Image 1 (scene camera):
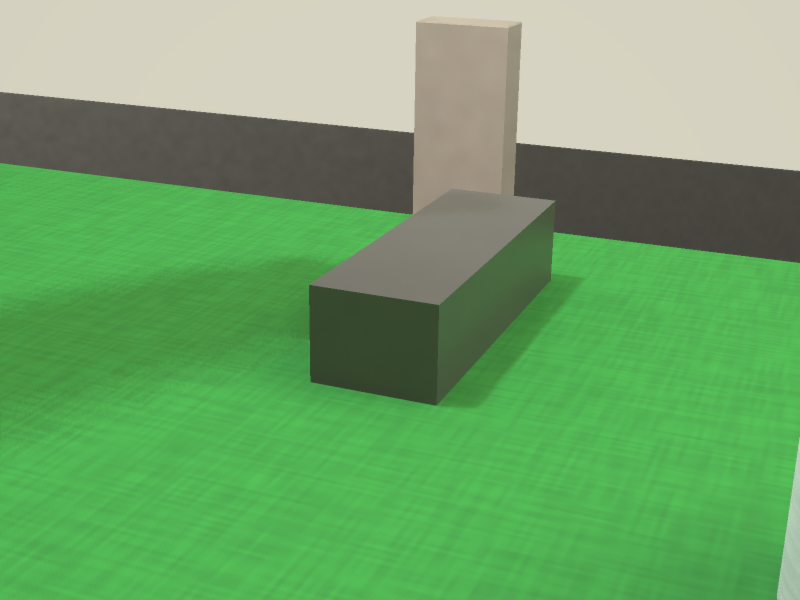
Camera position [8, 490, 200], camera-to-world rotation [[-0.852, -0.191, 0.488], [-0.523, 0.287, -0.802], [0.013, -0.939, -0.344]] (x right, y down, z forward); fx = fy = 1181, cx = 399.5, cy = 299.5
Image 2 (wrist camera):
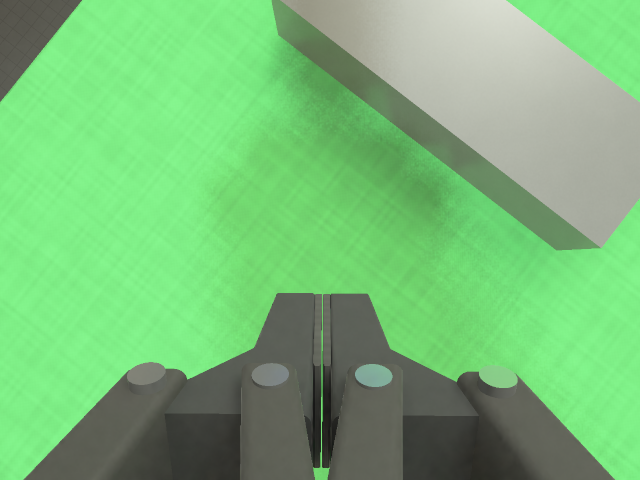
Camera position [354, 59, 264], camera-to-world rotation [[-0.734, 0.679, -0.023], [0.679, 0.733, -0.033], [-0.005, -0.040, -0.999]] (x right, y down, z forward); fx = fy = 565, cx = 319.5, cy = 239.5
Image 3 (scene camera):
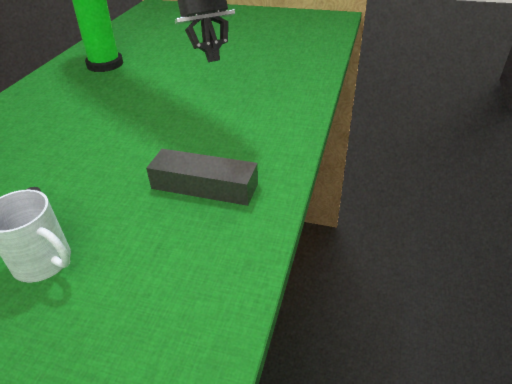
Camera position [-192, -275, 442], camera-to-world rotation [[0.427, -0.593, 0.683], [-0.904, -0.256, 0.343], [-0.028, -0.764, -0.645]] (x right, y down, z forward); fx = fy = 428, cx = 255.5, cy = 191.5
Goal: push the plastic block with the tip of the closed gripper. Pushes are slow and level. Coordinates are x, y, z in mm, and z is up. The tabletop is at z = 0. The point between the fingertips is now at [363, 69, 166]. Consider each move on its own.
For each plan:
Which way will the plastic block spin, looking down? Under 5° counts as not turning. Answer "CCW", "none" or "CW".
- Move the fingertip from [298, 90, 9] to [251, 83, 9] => CCW
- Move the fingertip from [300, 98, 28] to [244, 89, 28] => CCW
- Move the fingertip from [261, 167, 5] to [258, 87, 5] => none
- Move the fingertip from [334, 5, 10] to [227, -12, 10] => CW
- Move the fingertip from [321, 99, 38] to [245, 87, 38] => CCW
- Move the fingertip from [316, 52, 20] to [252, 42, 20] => none
